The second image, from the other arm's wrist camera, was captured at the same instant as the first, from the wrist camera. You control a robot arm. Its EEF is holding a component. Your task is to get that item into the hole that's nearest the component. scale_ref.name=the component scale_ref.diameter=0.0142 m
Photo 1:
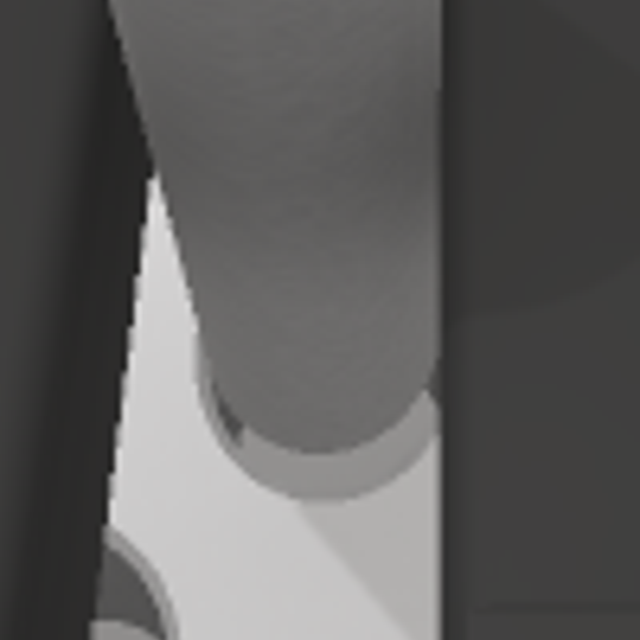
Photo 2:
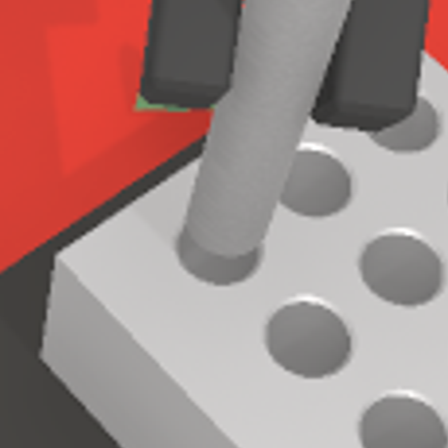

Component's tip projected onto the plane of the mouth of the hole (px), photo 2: [219, 245]

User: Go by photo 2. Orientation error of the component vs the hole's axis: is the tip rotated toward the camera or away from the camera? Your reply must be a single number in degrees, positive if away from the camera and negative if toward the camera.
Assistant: 0
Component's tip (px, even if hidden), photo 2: [224, 226]
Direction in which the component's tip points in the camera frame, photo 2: [-0.03, 0.47, 0.88]
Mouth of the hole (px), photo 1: [327, 349]
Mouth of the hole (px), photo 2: [219, 245]
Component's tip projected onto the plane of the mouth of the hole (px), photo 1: [327, 350]
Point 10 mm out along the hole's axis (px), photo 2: [228, 216]

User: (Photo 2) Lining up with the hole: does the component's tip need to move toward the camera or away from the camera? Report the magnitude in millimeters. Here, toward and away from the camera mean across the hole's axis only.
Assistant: 0 mm
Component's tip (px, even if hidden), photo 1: [323, 324]
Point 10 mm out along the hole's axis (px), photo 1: [321, 306]
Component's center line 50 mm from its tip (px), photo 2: [281, 49]
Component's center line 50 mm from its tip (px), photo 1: [286, 44]
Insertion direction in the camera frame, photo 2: [-0.03, 0.47, 0.88]
